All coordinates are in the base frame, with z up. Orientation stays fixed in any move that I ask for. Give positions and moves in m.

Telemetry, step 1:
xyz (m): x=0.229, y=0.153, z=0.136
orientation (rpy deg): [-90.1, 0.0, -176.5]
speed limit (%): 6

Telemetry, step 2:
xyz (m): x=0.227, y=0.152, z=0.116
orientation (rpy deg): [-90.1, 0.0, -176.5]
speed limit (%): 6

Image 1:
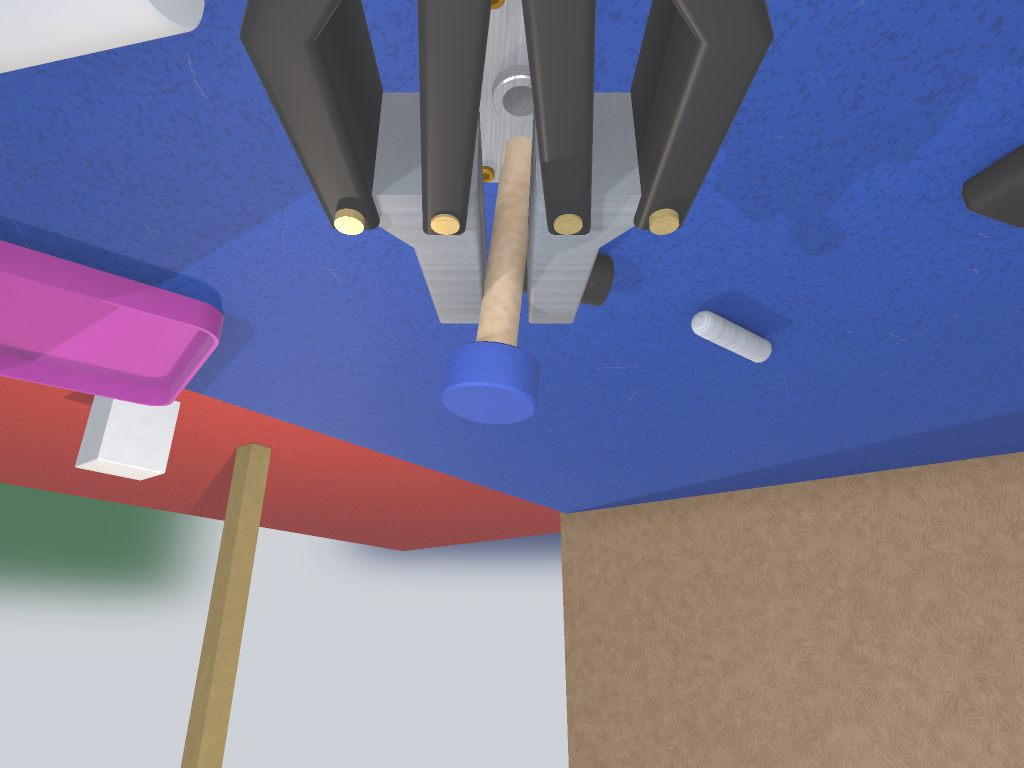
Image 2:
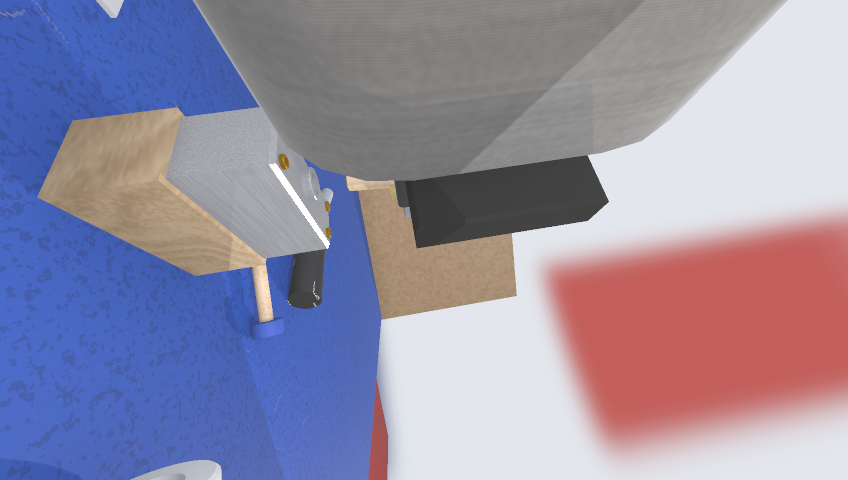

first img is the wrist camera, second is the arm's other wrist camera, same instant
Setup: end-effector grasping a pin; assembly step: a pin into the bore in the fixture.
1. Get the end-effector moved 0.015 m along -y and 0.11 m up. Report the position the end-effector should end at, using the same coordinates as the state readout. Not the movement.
x=0.227, y=0.137, z=0.226

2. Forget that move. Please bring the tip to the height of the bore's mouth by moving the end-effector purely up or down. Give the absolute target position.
x=0.227, y=0.152, z=0.103

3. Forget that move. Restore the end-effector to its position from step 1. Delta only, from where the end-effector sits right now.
x=0.002, y=0.001, z=0.020
